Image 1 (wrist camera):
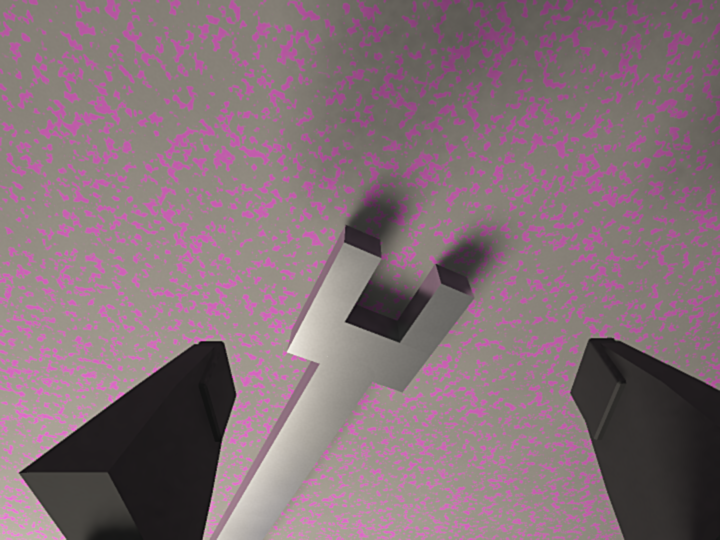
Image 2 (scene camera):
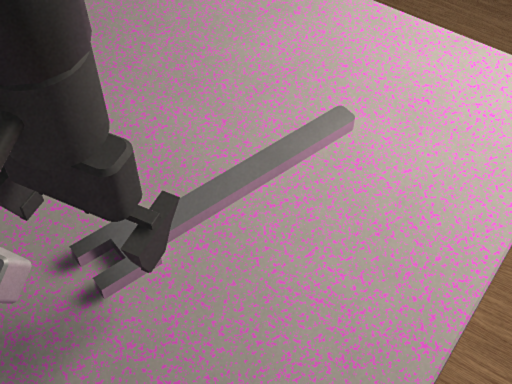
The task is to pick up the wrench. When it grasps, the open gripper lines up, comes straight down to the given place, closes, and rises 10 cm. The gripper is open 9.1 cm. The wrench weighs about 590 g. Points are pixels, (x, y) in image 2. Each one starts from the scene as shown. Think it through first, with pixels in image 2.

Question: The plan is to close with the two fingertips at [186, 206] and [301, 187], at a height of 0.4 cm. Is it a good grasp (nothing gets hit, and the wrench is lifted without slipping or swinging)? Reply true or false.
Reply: Way in: a finger hits the wrench at [179, 211].
Answer: false

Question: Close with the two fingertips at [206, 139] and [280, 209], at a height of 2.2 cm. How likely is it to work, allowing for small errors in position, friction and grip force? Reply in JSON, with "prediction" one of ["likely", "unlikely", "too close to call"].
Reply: Way in: clear.
Between the pads: nothing. They close 0.9 cm short of it.
Answer: {"prediction": "unlikely"}
